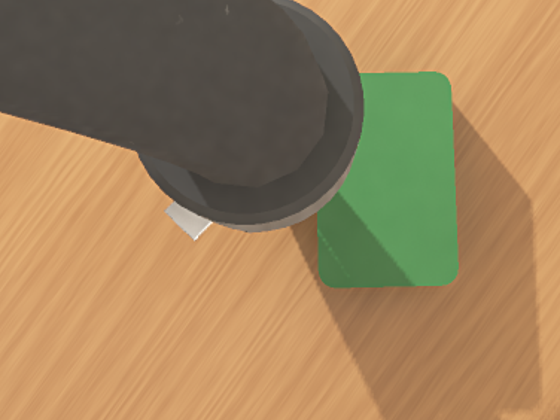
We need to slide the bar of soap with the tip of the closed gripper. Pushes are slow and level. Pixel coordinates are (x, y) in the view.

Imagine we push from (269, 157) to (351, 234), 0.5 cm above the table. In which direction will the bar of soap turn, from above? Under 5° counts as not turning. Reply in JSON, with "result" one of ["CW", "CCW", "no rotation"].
{"result": "CCW"}
